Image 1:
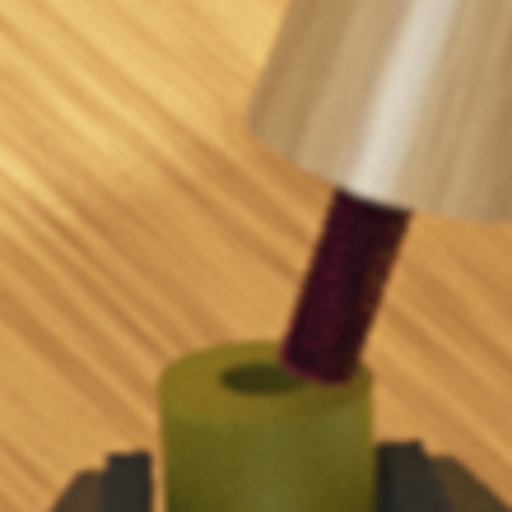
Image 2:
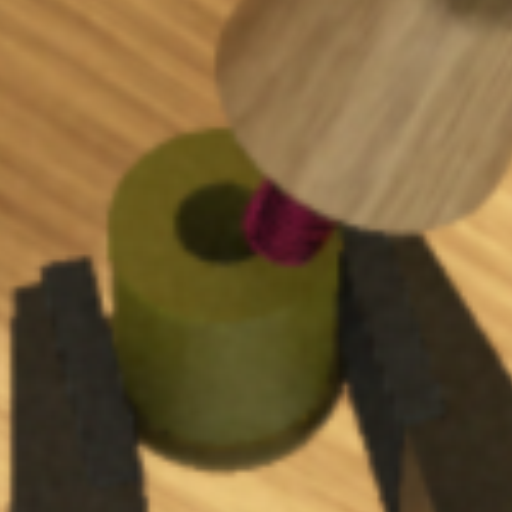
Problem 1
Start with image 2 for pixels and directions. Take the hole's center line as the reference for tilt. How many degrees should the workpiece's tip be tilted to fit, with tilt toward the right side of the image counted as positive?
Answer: 18.4°
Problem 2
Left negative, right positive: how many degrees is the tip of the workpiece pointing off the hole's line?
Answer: -18.4°
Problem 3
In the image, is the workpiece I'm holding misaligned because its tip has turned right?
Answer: No
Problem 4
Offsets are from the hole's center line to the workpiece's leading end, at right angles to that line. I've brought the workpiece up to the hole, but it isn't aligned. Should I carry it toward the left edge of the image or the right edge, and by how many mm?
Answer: The left edge, 5.3 mm
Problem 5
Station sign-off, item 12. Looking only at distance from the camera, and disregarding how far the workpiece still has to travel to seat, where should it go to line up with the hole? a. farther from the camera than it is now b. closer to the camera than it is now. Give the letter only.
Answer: a
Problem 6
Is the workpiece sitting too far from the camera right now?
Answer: No
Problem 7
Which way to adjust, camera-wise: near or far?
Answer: Far.
